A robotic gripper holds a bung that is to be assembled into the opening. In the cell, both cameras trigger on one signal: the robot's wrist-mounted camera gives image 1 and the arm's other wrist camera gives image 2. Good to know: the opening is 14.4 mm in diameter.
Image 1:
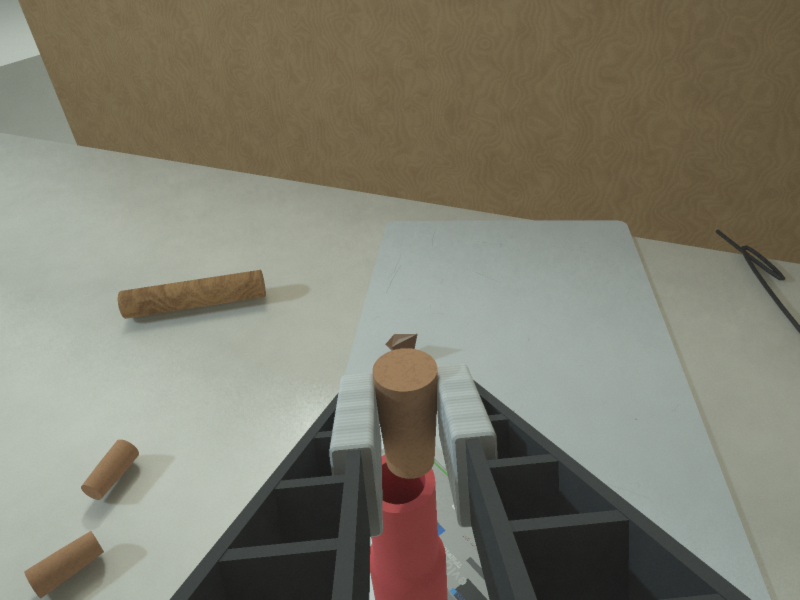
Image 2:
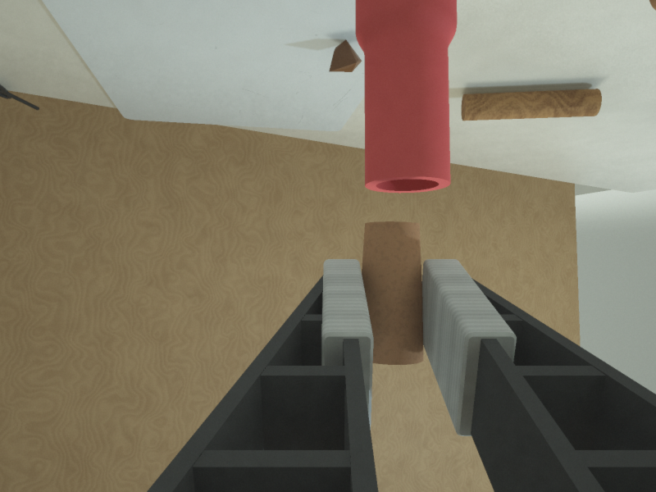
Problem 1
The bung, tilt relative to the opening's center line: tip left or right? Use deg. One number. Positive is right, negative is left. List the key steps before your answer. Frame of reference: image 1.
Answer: Tip at (410, 459)
30 mm back along its center line: (404, 371)
If it were straight, that would be at (402, 374)
The difference has a component of 2.4 px right
At about 4.37 px/mm, that's 2.4 / 4.37 = 0.5 mm
Its rear end leans asin(0.5 / 30) = 1° that way, so its tip points left
=> -1

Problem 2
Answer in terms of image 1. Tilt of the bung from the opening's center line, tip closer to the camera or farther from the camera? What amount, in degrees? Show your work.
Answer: If it were straight, the bung would be seen about 39° from end-on
It's seen about 41° from end-on
Its rear end leans 41 - 39 = 2° farther from the camera, so its tip points closer to the camera
=> 2 degrees closer

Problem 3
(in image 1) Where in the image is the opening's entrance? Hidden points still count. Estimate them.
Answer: (398, 480)

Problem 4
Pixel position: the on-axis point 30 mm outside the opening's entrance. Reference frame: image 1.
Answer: (390, 402)

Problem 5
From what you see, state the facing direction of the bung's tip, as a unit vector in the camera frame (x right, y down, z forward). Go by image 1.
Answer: [0.05, 0.83, 0.56]

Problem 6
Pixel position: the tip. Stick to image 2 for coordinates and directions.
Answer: (392, 223)

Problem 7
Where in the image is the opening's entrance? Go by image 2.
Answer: (407, 185)

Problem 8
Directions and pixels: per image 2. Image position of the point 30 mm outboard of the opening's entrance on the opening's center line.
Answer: (408, 315)

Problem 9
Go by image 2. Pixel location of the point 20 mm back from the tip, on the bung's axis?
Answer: (390, 311)

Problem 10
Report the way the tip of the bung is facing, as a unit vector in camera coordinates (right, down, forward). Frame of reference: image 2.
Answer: [0.02, -1.00, 0.03]

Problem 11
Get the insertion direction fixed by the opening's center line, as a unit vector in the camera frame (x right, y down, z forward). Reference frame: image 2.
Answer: [0.00, -1.00, 0.07]

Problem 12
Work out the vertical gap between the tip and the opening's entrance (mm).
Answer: 9.0

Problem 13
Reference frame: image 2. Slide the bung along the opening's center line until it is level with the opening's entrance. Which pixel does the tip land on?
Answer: (391, 185)

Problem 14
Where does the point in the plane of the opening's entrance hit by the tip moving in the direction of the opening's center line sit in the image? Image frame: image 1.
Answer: (412, 480)

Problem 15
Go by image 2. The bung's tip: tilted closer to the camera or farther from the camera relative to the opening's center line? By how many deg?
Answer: 2 degrees closer

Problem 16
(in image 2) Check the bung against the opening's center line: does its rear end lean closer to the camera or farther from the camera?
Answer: farther
